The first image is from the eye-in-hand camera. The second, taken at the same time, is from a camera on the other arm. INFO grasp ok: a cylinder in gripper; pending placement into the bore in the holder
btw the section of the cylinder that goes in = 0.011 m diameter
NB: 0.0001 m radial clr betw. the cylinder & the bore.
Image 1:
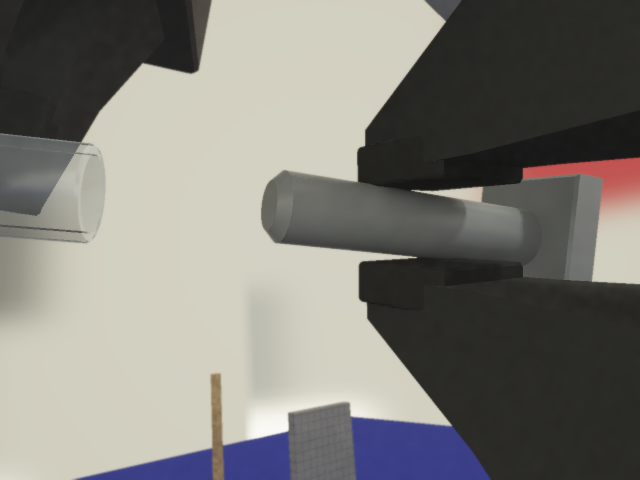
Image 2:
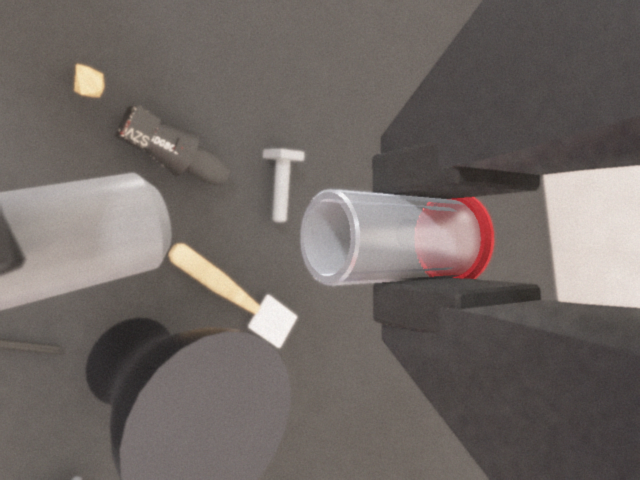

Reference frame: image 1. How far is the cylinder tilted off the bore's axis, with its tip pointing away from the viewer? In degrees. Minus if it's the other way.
-13
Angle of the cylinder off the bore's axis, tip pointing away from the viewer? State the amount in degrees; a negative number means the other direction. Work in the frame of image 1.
-13
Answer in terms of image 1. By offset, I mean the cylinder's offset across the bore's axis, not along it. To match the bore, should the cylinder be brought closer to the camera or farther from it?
Farther
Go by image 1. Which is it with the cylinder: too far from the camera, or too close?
Too close to the camera, 1.9 mm.
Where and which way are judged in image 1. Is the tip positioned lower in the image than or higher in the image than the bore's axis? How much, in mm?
0.8 mm higher
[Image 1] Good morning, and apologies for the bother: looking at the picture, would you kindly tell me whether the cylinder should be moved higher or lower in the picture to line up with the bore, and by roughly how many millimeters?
Lower, by 0.8 mm
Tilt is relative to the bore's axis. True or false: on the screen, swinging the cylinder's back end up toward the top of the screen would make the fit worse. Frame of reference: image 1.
False
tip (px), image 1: (268, 205)
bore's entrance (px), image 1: (93, 194)
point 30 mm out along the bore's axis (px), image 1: (301, 213)
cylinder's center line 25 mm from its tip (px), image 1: (410, 223)
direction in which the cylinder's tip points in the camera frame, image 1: [-0.91, -0.10, -0.41]
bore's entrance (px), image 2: (325, 237)
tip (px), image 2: (157, 218)
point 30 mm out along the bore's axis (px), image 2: (108, 235)
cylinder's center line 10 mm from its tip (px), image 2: (62, 238)
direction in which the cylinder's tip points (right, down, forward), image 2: [0.78, -0.23, 0.59]
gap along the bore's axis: 24.8 mm
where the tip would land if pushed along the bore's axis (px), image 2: (327, 223)
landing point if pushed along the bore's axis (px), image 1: (89, 188)
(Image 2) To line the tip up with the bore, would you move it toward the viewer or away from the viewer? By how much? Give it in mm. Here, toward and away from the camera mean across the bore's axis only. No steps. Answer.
0.4 mm away
